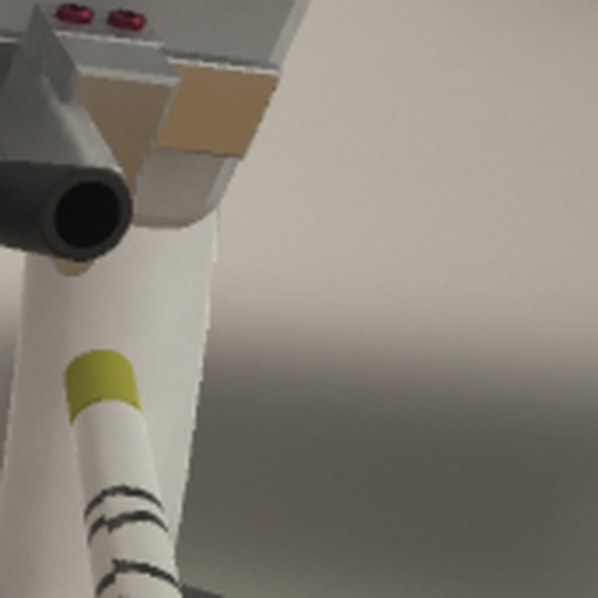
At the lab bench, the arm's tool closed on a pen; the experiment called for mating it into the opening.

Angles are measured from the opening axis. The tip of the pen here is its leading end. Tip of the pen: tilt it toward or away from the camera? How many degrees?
Toward, 14°
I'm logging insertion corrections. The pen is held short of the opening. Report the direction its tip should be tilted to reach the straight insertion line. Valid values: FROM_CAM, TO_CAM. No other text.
TO_CAM
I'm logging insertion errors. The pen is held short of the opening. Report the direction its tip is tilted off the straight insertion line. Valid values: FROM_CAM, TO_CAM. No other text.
FROM_CAM
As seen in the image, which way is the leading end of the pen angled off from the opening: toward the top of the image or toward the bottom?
top
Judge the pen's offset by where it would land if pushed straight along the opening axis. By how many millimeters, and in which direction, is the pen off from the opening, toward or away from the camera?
7 mm away from the camera
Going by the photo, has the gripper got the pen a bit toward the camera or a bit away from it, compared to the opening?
A bit away from the camera, 7 mm.
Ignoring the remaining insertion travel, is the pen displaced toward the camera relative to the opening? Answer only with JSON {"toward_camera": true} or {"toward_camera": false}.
{"toward_camera": false}
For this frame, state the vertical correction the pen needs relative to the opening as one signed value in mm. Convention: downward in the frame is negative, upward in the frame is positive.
+19 mm
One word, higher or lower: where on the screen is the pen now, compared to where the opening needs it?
lower
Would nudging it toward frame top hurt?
No
